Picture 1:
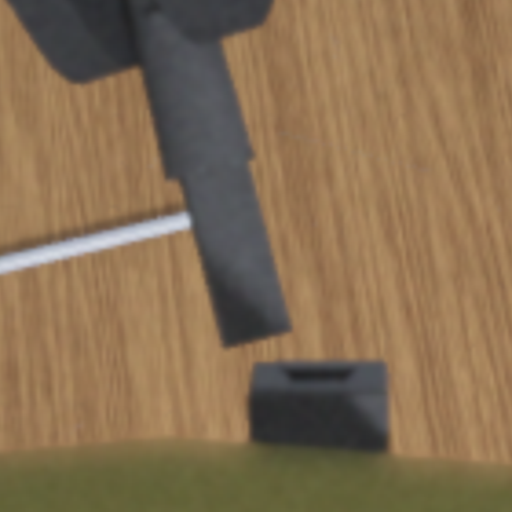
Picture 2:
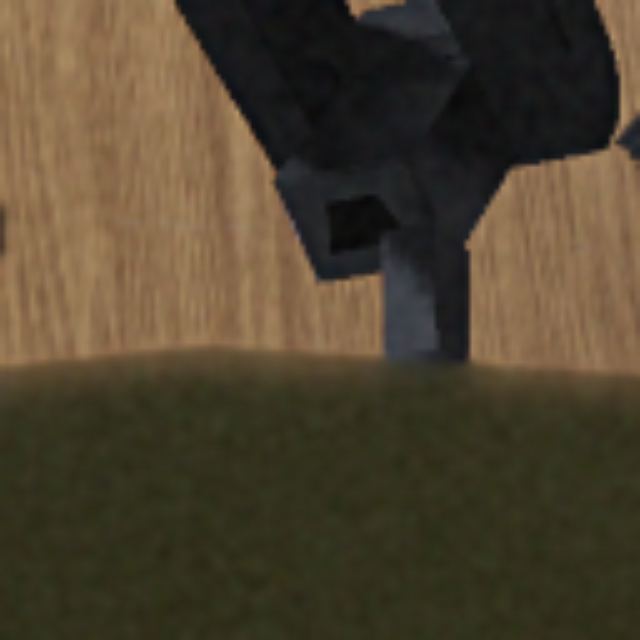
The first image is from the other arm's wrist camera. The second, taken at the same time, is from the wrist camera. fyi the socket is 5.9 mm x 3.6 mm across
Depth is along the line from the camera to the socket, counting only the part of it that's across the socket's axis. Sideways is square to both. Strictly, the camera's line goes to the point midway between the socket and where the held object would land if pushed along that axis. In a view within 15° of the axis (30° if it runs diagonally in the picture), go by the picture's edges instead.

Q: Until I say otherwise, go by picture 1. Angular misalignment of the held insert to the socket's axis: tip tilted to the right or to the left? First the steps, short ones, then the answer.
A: Tip at [255, 341]
20 mm back along its center line: [188, 83]
If it were straight, that would be at [249, 76]
The difference has a component of 64.2 px to the left
At about 13.59 px/mm, that's 64.2 / 13.59 = 4.7 mm
Its back end leans asin(4.7 / 20) = 14° that way, so its tip points to the right
Answer: right
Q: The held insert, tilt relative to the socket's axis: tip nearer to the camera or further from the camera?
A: nearer
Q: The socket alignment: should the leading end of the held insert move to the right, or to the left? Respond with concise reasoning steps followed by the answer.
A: Tip at [255, 341], socket at [319, 374]
Gap along the axis ≈ 2.3 mm
Pushed straight in, it lands at [255, 371]
Its miss has a component of 63.5 px to the left
Scale that way ≈ 13.36 px/mm
Offset = 63.5 / 13.36 = 4.8 mm
Answer: right
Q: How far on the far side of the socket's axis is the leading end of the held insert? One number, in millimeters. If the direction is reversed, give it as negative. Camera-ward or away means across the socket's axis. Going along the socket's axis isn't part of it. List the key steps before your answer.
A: Picture 1: tip at [255, 341], socket at [319, 374]
Picture 2: tip at [419, 242], socket at [361, 223]
Let g be the gap along the axis, d the offset away from picture 1's camera, and s the offset to the right in picture 1
s ≈ -4.8 mm
In picture 1 it looks 2.5 mm out along the axis: 0.96 g + 0.29 d = 2.5
In picture 2 it looks 3.7 mm across the axis (right is positive): 0.8 d - 0.6 s = 3.7
Solving: g = 2.3 mm, d = 1.0 mm
Answer: 1.0
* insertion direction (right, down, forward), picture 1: [0.01, 0.97, 0.26]
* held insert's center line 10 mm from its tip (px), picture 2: [419, 350]
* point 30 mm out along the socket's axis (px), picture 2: [178, 494]
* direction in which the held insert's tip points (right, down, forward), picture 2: [-0.01, -0.62, 0.78]
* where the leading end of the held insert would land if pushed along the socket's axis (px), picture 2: [431, 223]
